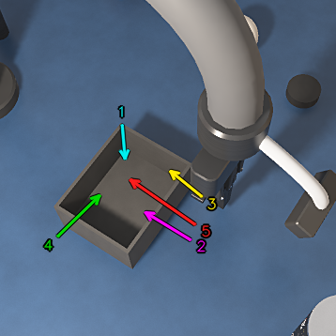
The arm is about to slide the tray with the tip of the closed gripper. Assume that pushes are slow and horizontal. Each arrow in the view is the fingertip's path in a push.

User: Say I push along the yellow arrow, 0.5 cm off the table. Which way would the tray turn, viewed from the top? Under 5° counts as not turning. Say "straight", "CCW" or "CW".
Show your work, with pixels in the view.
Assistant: The push goes from (201, 196) to (170, 171).
In the view, it goes mostly left.
The center of mass is at (127, 197). Projected to the push's height, it's at (128, 203).
The push's line passes above the center of mass.
Pushing left, above the center of mass, turns it counterclockwise.
Answer: CCW
